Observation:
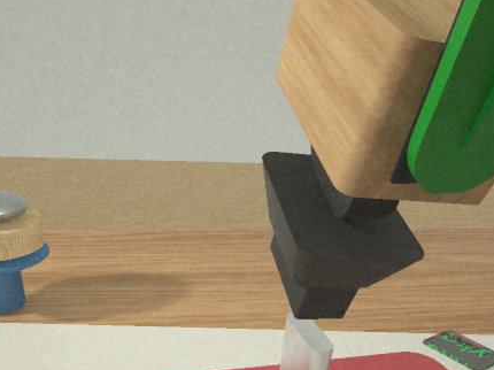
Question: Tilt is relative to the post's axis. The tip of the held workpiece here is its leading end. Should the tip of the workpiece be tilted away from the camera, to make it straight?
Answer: No
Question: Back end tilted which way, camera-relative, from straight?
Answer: Toward the camera.
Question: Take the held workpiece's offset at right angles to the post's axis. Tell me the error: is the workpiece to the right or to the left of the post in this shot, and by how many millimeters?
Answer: To the left, 3.5 millimeters
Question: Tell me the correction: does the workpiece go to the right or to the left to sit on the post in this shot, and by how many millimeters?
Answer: To the right, 3.5 millimeters
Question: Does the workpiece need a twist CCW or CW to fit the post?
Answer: It needs a 2° twist CCW.
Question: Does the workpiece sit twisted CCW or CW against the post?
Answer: It sits twisted 2° CW.
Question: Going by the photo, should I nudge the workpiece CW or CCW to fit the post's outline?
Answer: Nudge it 2° CCW.
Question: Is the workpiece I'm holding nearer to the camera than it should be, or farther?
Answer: It's farther than it should be.
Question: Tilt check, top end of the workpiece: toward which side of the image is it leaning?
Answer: Right
